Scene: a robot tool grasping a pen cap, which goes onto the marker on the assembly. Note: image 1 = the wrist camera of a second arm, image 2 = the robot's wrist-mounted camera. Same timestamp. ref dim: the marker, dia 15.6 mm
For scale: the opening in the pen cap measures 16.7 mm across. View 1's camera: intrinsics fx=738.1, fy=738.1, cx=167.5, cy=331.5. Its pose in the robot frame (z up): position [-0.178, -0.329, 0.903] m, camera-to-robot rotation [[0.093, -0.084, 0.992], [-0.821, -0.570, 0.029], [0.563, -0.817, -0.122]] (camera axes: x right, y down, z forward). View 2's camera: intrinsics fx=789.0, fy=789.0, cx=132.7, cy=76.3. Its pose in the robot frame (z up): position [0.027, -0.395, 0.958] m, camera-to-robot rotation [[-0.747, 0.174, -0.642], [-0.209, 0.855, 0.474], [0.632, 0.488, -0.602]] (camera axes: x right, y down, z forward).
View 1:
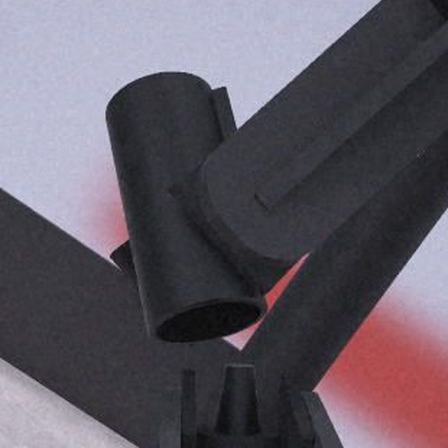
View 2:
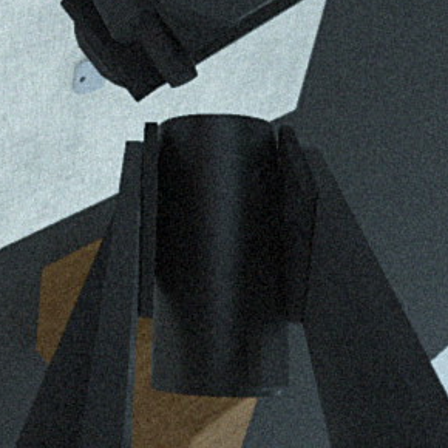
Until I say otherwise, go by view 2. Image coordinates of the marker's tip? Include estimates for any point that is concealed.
(184, 81)

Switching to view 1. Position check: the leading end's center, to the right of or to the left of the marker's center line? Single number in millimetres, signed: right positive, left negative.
-5

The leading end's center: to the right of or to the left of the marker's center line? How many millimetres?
Left, 5 mm

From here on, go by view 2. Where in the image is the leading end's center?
(216, 126)

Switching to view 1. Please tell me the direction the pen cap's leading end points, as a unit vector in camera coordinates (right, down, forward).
[0.19, 0.93, -0.32]

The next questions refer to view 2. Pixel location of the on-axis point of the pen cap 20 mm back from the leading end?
(215, 252)

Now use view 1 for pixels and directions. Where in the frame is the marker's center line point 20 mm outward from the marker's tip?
(244, 243)

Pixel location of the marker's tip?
(240, 365)

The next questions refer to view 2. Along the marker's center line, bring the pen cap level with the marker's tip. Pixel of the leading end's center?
(197, 87)

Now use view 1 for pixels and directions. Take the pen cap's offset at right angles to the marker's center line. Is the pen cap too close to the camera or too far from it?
Too close

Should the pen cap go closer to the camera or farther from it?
Farther

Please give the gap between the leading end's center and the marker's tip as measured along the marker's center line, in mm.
7 mm

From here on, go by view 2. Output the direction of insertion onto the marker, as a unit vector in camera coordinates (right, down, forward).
[-0.42, -0.87, 0.25]

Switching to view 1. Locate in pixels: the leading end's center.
(208, 323)

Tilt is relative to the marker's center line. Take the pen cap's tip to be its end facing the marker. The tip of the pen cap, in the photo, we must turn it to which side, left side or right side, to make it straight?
left

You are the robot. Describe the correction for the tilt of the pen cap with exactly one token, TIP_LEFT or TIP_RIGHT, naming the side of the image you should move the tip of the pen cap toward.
TIP_LEFT

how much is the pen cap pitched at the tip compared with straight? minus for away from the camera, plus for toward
+23°

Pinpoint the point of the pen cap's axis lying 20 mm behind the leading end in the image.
(182, 210)

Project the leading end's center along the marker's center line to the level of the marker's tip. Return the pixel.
(206, 369)

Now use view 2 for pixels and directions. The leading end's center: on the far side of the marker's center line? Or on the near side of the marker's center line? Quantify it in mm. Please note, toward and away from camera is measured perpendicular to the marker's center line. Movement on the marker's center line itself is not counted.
Far side, 9 mm

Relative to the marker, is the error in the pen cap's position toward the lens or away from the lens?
Away from the lens

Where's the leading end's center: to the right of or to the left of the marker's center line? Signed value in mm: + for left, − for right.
-1

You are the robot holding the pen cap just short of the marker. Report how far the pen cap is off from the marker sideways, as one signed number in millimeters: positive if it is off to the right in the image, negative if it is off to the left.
+1 mm
